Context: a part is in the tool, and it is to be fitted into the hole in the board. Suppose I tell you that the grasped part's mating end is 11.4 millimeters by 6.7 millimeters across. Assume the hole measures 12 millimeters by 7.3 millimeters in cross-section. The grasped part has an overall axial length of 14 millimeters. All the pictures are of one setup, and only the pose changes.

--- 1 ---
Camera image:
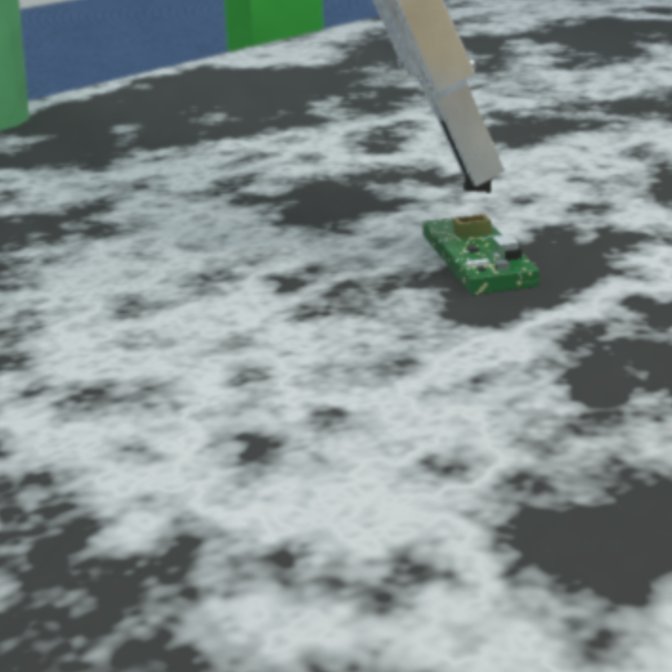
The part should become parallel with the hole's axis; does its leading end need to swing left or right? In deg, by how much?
right, 7°
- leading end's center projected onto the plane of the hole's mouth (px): (477, 220)
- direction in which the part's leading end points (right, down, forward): [-0.09, 0.99, -0.11]

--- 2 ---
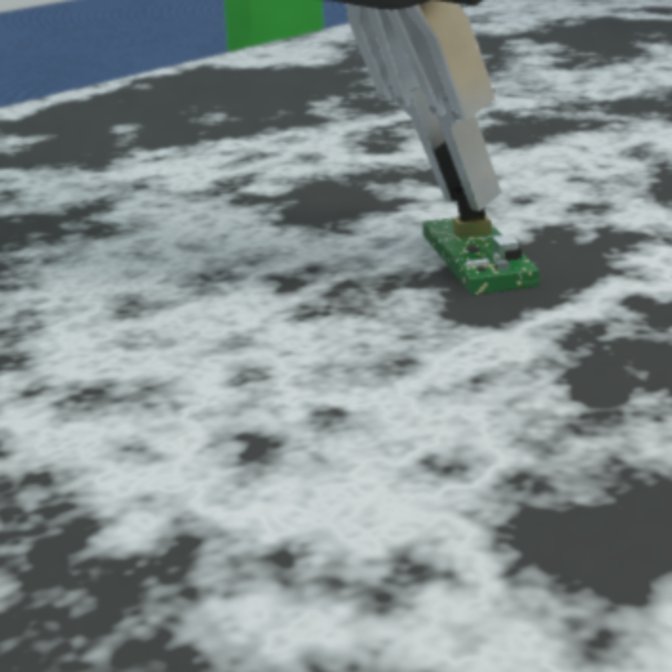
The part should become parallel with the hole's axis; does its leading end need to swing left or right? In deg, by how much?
left, 6°
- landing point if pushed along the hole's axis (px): (472, 218)
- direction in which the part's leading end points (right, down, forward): [0.14, 0.95, 0.29]

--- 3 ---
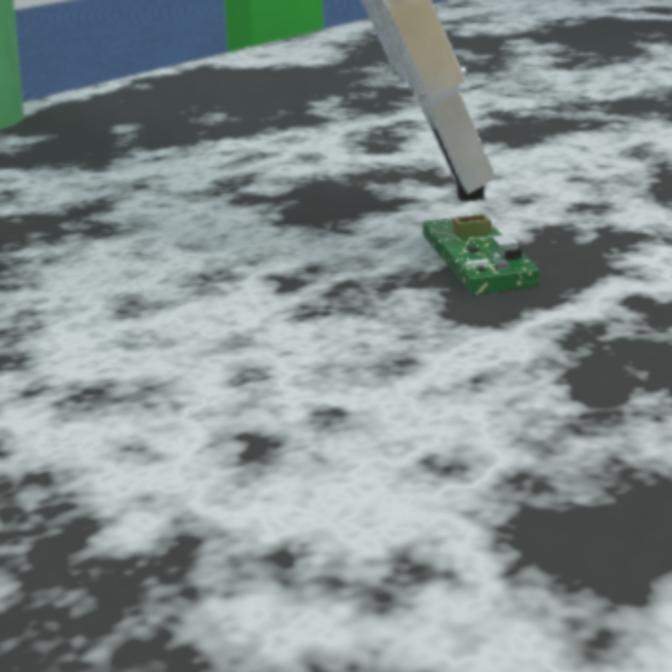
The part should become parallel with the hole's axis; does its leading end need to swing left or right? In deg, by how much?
0°
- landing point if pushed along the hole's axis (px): (471, 218)
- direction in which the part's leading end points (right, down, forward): [0.04, 0.98, 0.20]

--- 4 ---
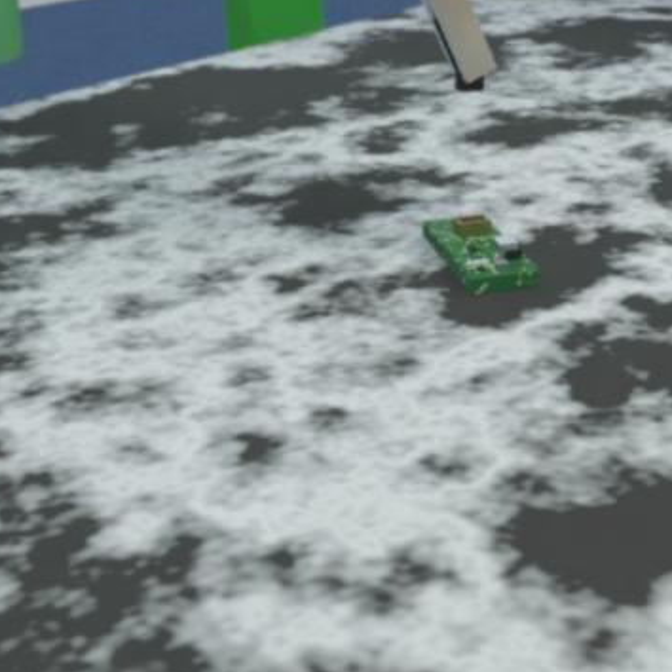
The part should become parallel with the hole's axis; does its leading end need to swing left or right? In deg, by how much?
right, 8°
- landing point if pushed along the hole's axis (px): (472, 214)
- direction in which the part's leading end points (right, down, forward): [-0.11, 0.98, 0.16]

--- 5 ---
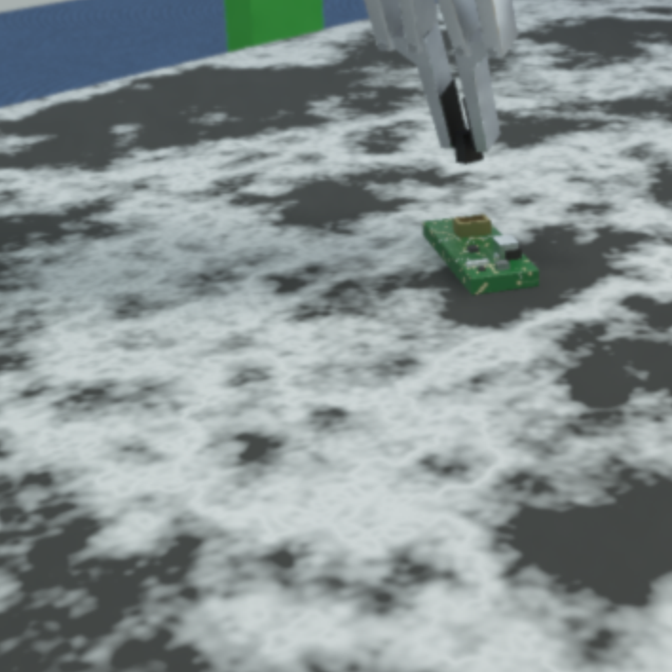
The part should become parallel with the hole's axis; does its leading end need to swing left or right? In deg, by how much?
left, 1°
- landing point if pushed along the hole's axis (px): (471, 217)
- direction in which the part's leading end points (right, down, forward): [0.05, 0.99, 0.15]

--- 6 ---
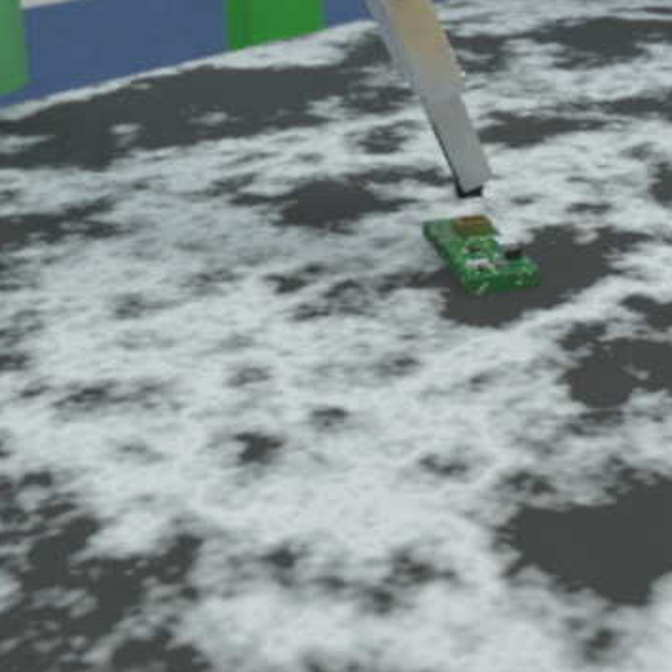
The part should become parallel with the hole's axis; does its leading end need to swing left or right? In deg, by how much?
right, 1°
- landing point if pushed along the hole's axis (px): (469, 216)
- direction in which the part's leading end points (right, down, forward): [0.02, 0.96, 0.27]

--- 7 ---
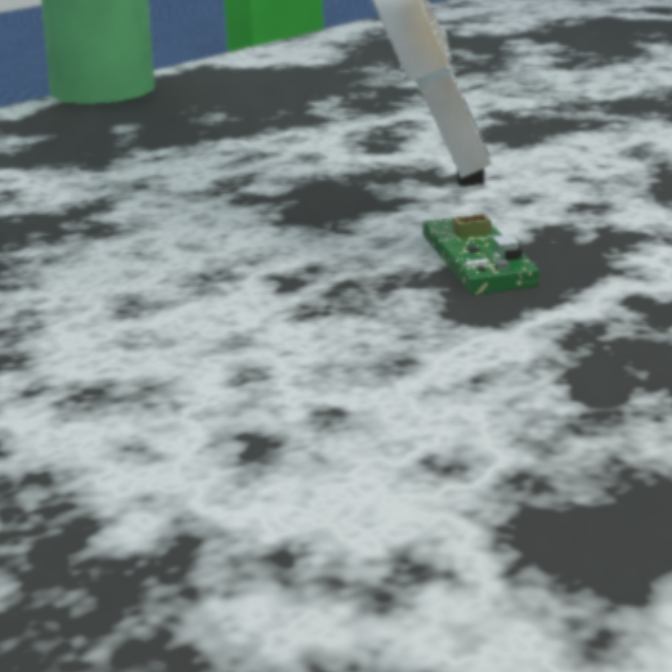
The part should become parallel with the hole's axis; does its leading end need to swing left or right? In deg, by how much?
0°
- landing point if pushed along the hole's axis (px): (472, 218)
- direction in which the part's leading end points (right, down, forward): [0.04, 0.98, 0.20]

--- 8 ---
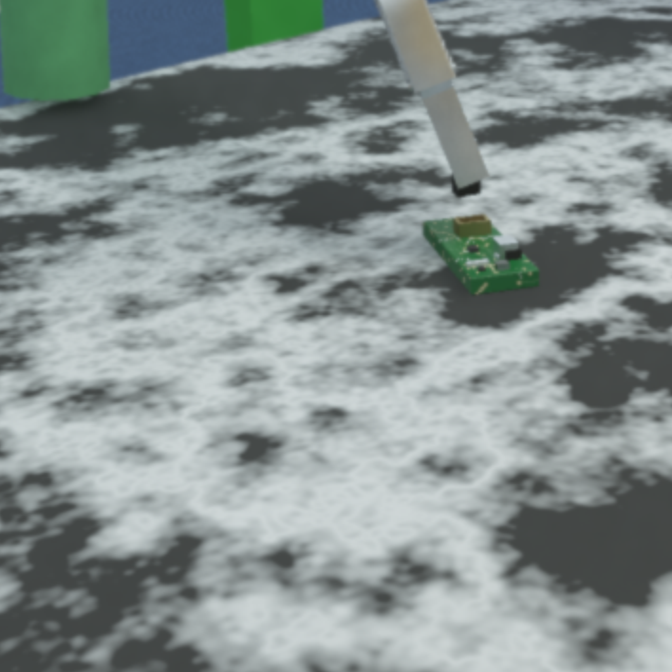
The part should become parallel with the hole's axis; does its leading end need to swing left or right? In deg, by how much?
right, 1°
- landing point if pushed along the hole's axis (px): (467, 216)
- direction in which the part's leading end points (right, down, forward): [0.02, 0.95, 0.30]
